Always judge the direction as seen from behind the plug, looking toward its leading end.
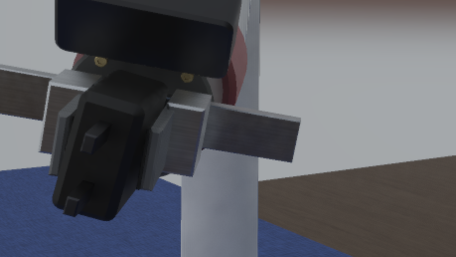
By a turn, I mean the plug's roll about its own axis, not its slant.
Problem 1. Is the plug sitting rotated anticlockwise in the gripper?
Yes
